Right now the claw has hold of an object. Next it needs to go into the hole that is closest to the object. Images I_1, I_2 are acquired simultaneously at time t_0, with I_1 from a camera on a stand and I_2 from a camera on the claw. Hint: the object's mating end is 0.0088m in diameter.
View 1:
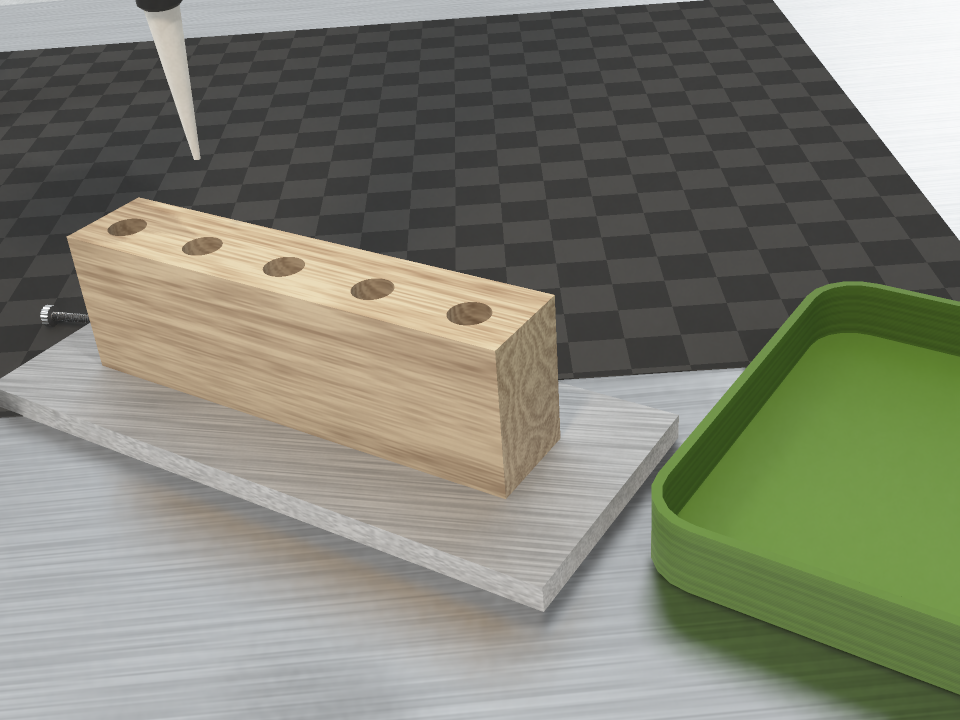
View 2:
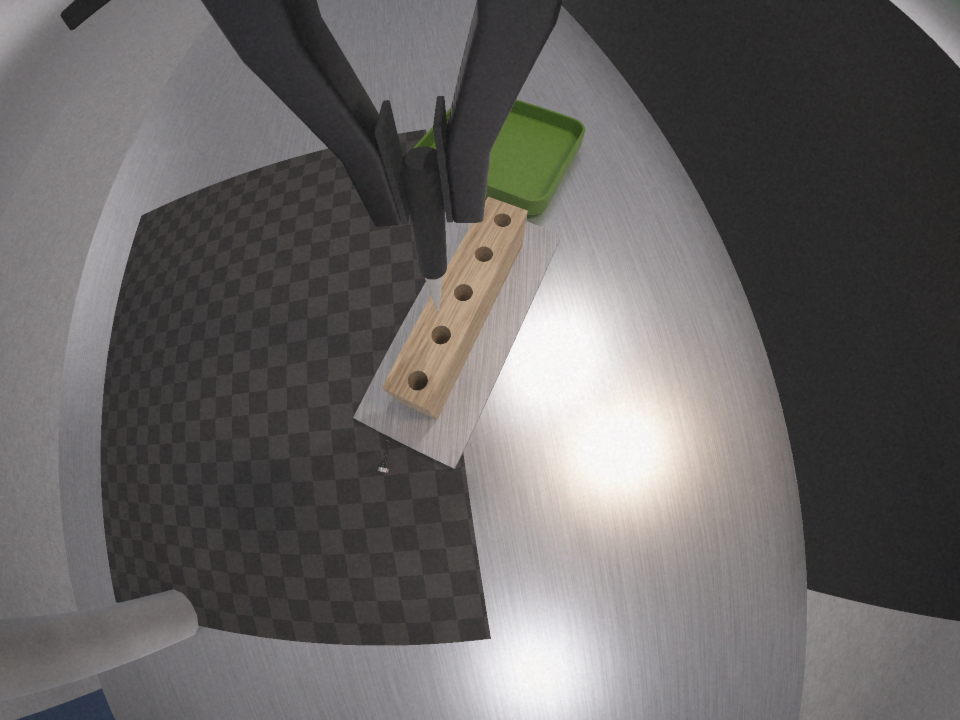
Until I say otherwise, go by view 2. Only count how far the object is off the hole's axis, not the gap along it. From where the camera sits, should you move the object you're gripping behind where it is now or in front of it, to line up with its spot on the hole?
In front
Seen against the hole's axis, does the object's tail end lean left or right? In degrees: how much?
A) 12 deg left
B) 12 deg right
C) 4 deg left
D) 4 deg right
D
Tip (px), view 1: (197, 158)
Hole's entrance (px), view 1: (202, 246)
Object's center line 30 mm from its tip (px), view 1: (171, 49)
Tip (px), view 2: (437, 309)
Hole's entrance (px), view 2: (441, 334)
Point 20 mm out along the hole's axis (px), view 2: (436, 321)
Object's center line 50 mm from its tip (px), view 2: (431, 257)
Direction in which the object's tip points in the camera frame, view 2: [-0.05, 0.28, 0.96]
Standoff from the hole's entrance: 26 mm
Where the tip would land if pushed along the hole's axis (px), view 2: (443, 328)
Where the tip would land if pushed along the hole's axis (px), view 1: (215, 247)
